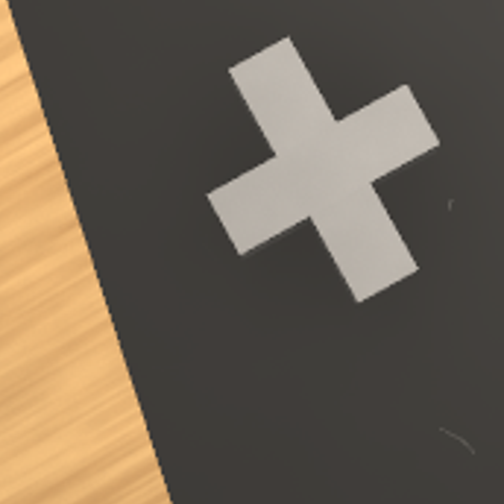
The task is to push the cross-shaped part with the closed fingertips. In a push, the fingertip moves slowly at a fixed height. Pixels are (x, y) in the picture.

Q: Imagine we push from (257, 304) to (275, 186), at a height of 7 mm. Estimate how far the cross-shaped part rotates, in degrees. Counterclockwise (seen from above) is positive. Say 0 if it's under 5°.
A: -34

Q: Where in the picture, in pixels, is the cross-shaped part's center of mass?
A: (322, 173)

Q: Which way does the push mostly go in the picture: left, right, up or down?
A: up
